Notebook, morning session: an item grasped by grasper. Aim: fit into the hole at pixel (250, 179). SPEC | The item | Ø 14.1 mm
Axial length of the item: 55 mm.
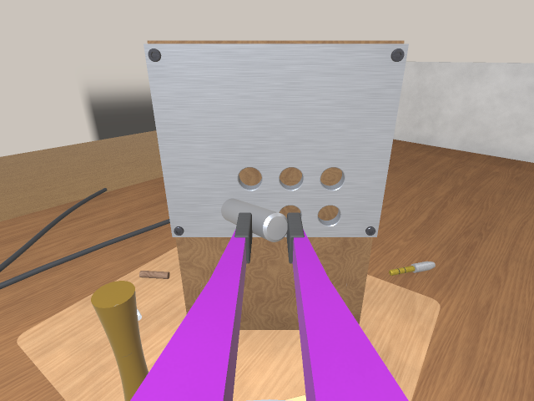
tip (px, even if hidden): (231, 209)
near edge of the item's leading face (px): (231, 200)
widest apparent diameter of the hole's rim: 24 px
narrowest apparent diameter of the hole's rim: 22 px
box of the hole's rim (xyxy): [238, 167, 261, 190]
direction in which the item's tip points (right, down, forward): [-0.50, -0.14, 0.86]
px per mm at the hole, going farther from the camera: 1.5
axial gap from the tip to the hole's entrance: 18 mm
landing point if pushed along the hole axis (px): (234, 197)
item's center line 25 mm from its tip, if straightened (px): (226, 229)
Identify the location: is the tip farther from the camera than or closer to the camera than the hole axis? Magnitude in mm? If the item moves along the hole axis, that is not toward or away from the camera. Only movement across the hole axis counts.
15 mm farther
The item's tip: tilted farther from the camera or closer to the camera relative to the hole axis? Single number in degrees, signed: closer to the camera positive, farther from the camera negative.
-22
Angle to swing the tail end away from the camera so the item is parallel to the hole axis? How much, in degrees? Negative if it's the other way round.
22
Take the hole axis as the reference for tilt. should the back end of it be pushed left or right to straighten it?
left
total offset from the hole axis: 17 mm
